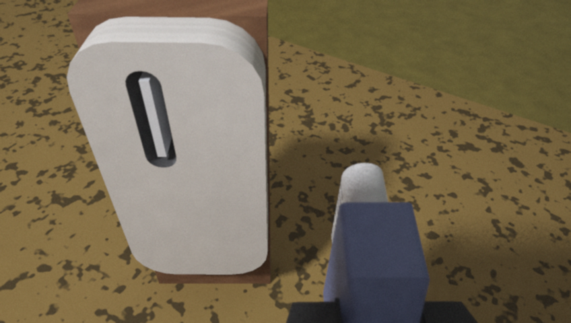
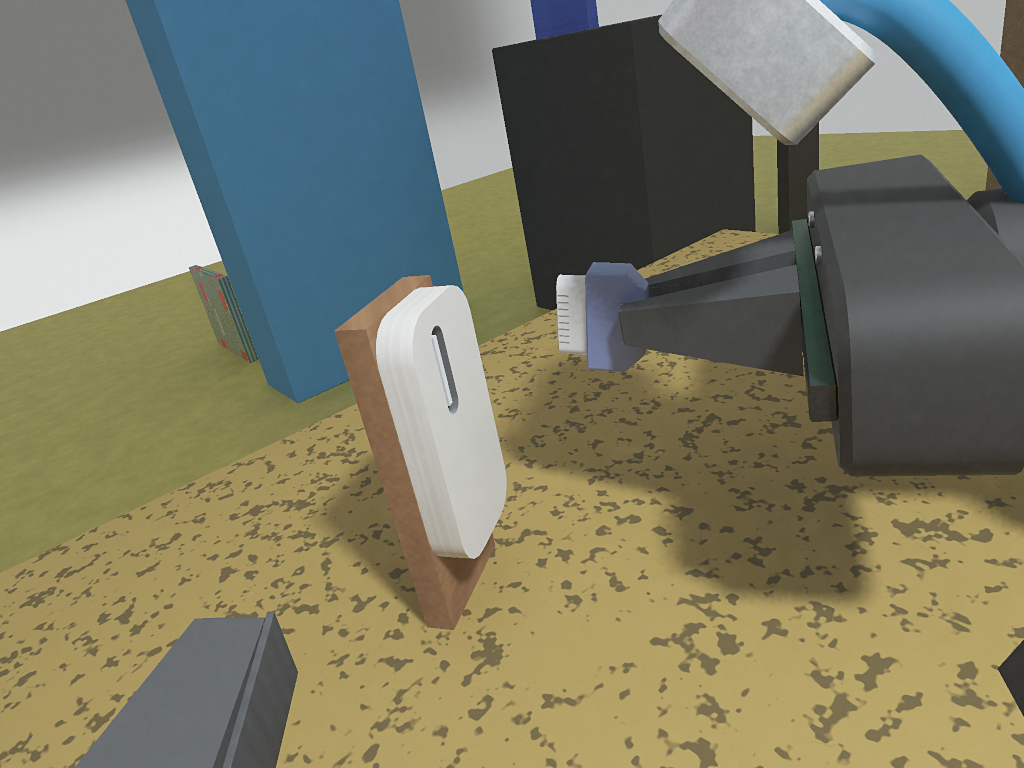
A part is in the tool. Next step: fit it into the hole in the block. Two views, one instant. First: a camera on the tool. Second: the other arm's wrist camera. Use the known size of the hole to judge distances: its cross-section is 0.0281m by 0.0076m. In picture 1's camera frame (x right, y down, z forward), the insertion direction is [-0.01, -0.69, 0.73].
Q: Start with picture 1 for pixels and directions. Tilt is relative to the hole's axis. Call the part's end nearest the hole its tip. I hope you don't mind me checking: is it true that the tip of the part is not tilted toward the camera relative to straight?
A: No
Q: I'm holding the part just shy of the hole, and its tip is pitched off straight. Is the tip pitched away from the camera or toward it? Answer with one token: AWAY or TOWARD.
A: TOWARD
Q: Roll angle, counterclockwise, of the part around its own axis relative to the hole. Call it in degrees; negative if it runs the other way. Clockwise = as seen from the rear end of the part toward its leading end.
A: 0
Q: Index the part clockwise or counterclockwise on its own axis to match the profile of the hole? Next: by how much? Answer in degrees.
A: 0 degrees
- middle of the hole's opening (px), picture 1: (152, 123)
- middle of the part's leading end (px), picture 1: (354, 207)
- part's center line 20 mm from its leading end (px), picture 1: (367, 307)
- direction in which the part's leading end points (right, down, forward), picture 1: [-0.01, -0.77, 0.64]
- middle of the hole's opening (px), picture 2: (445, 370)
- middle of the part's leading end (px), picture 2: (559, 314)
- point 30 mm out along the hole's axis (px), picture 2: (543, 367)
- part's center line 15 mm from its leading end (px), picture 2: (604, 317)
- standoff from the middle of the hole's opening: 23.4 mm
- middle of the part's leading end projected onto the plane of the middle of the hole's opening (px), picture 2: (494, 318)
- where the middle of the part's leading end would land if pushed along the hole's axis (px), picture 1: (342, 131)
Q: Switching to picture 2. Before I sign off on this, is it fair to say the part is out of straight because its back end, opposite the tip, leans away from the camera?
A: Yes
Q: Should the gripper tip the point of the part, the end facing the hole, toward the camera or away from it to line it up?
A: Away from it
